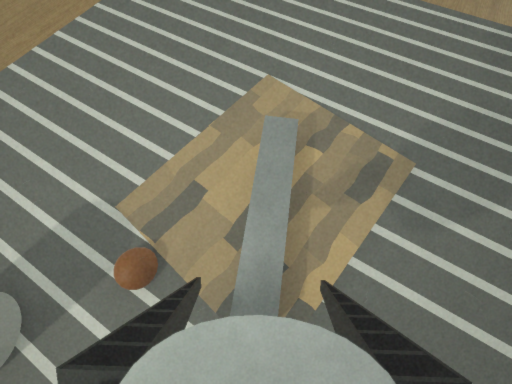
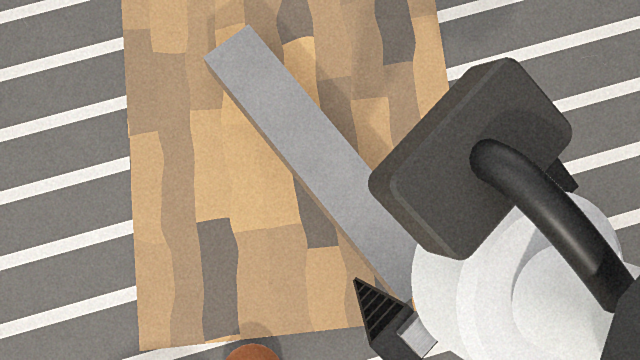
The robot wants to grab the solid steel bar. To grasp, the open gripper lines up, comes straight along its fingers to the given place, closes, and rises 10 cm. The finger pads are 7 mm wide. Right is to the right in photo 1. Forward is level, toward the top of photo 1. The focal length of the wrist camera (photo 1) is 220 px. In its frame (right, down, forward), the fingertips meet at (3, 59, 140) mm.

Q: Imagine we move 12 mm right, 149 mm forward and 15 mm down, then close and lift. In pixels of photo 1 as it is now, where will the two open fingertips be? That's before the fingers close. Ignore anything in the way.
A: (232, 114) and (312, 115)

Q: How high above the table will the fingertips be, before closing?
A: 58 mm

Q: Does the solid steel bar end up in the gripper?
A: No.

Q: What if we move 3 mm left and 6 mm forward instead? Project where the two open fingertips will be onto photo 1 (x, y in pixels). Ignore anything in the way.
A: (197, 272) and (314, 274)

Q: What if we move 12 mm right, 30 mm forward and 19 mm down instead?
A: (225, 240) and (325, 242)

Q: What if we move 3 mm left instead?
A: (197, 282) and (316, 285)

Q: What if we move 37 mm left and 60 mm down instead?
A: (176, 282) and (261, 284)

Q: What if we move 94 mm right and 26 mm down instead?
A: (335, 282) and (439, 284)

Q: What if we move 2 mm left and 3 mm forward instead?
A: (198, 277) and (316, 280)

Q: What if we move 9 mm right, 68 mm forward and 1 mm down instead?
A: (221, 186) and (321, 187)

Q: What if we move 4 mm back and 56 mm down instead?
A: (216, 287) and (304, 289)
